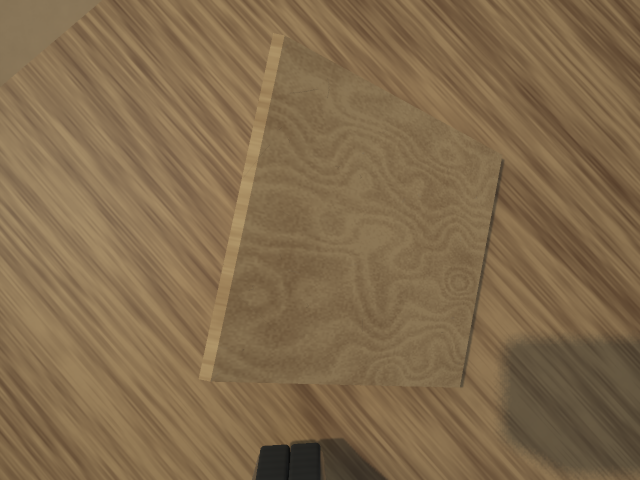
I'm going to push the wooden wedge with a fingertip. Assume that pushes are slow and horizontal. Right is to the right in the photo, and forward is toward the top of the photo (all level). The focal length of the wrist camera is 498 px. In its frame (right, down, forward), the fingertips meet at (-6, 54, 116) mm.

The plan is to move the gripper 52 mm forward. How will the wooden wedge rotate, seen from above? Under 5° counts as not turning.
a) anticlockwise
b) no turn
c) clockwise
c
